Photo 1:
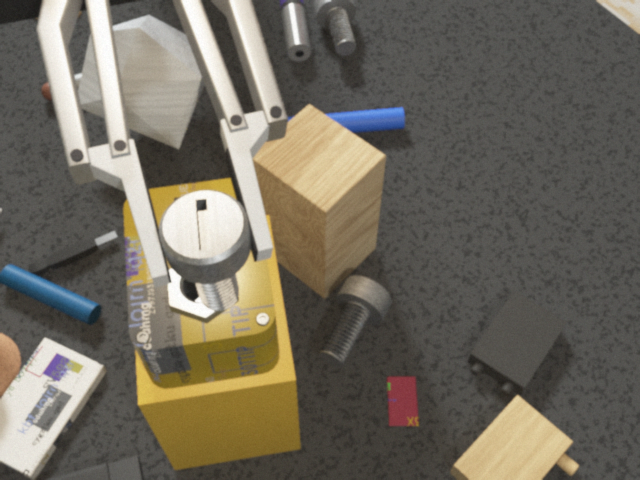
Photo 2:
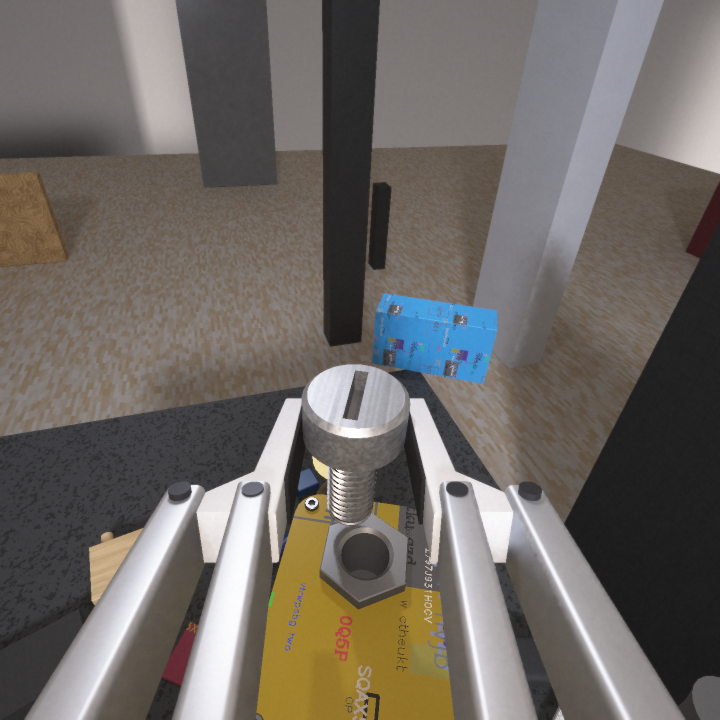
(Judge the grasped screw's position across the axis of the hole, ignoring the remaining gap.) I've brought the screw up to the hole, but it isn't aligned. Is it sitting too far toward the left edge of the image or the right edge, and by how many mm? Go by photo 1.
The right edge, 5.8 mm

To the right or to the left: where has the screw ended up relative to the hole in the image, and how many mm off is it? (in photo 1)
To the right, 5.8 mm

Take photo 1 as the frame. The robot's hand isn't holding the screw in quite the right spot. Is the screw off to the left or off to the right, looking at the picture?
It's off to the right.

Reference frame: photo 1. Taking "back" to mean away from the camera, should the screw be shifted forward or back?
back

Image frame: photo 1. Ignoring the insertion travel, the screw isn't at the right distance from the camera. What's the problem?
It's too close to the camera.
